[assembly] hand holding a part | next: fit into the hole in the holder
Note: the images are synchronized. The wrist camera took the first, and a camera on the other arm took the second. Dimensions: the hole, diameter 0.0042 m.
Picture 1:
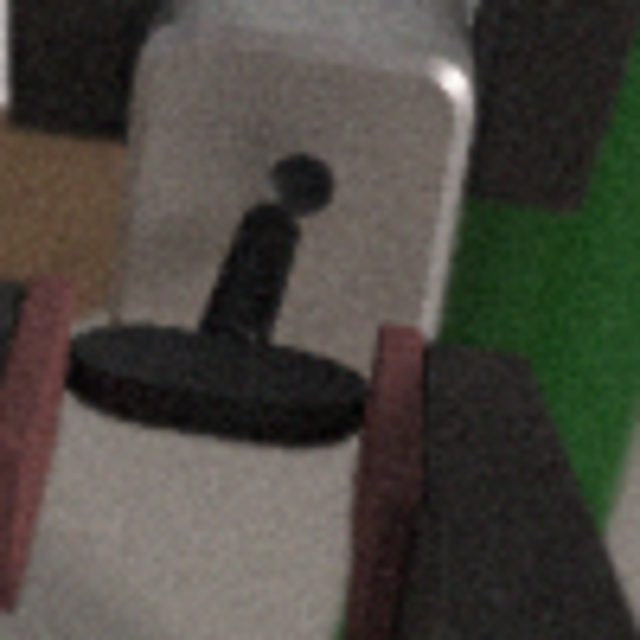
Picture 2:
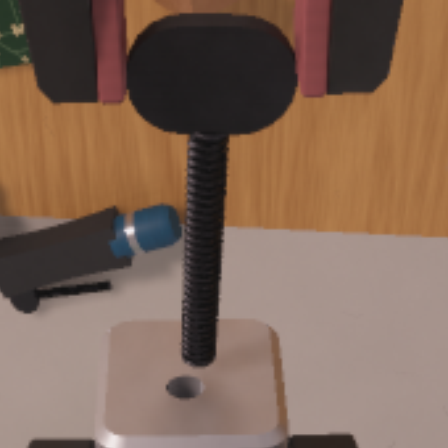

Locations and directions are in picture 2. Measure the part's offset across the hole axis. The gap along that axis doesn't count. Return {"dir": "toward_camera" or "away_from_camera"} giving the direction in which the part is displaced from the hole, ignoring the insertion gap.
{"dir": "away_from_camera"}
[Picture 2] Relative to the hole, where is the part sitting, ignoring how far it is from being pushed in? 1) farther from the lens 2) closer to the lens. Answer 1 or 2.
1
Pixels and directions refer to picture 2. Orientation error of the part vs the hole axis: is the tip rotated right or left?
Left
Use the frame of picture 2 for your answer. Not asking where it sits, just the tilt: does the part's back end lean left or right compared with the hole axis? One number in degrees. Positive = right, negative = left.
2
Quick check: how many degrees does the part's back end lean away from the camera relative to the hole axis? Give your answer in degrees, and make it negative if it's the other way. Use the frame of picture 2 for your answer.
-7
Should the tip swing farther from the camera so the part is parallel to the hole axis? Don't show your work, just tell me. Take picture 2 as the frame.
No
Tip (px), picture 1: (269, 231)
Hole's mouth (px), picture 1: (301, 185)
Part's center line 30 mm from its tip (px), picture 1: (224, 361)
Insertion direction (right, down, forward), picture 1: [0.07, -0.44, 0.90]
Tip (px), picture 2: (198, 356)
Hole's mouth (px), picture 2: (185, 387)
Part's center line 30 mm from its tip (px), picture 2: (209, 119)
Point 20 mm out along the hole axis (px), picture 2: (181, 228)
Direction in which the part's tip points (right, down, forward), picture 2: [-0.02, 0.63, 0.78]
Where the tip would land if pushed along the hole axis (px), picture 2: (198, 373)
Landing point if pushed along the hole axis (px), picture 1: (271, 218)
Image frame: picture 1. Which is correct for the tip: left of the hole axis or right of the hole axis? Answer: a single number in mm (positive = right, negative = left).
-1.5
